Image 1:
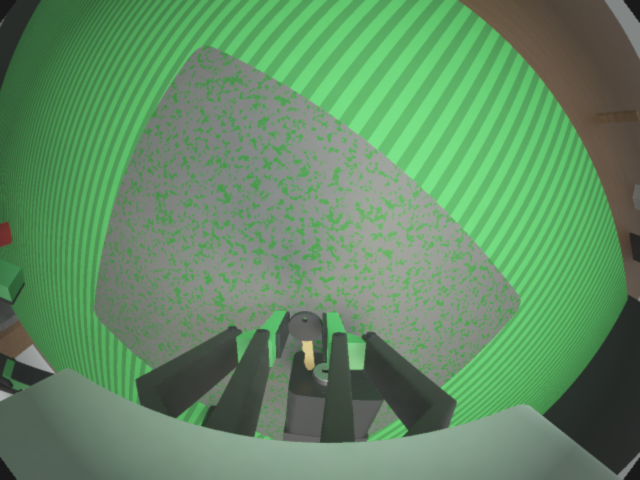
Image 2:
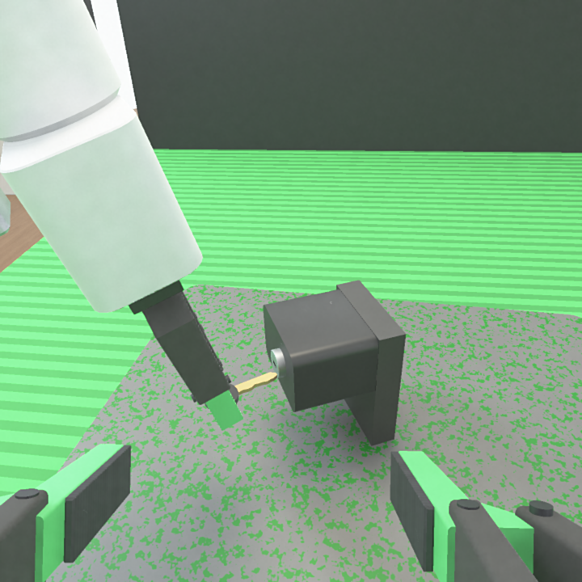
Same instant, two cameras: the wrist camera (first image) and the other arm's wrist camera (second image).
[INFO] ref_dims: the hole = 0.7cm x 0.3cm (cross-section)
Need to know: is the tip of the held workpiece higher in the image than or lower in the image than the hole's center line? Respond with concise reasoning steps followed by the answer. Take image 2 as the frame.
Tip at [276, 375], hole at [274, 364]
Gap along the axis ≈ 2.3 mm
Pushed straight in, it lands at [280, 374]
Its miss has a component of 11.3 px down in the image
Scale that way ≈ 1.55 px/mm
Offset = 11.3 / 1.55 = 7.3 mm
Answer: lower

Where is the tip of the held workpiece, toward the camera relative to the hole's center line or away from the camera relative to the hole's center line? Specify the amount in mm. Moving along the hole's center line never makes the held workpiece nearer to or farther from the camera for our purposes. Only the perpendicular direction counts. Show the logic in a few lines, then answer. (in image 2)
Image 2: tip at [276, 375], hole at [274, 364]
Image 1: tip at [309, 368], hole at [326, 371]
Let g be the gap along the axis, d the offset away from image 2's camera, and s the offset downward in image 2
s ≈ 7.3 mm
In image 2 it looks 0.4 mm out along the axis: 0.98 g + 0.18 d = 0.4
In image 1 it looks -12.0 mm across the axis (right is positive): 0.64 d - 0.77 s = -12.0
Solving: g = 2.2 mm, d = -10.0 mm
Answer: toward, 10.0 mm

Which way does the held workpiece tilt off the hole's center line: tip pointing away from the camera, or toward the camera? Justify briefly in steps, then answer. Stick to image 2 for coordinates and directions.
If it were straight, the held workpiece would be seen about 79° from end-on
It's seen about 72° from end-on
Its tail end leans 79 - 72 = 7° toward the camera, so its tip points away from the camera
Answer: away

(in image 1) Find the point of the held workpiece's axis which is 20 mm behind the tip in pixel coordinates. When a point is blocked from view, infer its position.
[307, 348]

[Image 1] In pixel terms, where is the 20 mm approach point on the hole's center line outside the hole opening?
[330, 351]

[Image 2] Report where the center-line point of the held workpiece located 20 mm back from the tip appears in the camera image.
[248, 386]

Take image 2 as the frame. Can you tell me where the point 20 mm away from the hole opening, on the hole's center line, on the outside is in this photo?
[245, 371]

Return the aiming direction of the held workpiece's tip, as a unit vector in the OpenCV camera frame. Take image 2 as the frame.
[0.88, -0.28, 0.38]

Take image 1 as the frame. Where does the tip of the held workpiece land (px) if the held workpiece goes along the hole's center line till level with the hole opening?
[309, 370]
